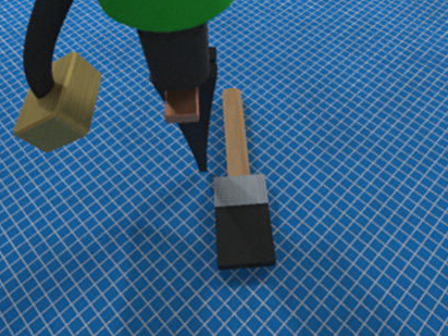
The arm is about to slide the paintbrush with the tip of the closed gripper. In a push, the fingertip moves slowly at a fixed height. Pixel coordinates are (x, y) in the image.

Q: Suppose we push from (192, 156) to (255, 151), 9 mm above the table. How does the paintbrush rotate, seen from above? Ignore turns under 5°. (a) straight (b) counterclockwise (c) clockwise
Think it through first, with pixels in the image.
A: In the image, it goes mostly right.
The center of mass is at (239, 180).
The push's line passes above the center of mass.
Pushing right, above the center of mass, turns it clockwise.
Answer: c
